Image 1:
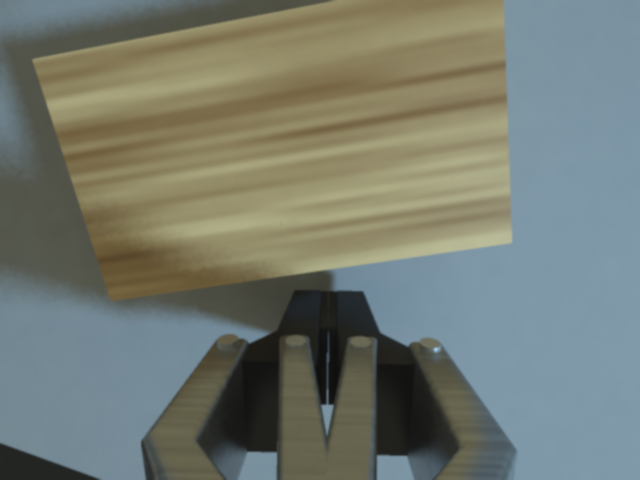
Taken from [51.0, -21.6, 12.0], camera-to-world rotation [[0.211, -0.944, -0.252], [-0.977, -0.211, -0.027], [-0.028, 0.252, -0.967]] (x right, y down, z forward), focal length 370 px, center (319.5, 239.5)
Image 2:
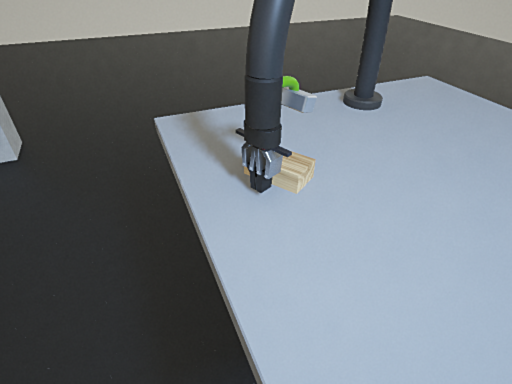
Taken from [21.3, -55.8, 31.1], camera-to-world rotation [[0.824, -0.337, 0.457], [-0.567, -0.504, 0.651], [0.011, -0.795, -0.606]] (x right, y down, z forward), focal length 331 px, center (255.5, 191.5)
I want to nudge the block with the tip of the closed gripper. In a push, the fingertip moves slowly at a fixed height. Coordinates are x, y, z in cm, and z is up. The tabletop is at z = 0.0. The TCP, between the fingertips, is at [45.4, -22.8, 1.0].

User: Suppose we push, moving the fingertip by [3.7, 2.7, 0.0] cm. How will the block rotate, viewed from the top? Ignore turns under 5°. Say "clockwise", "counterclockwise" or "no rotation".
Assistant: clockwise
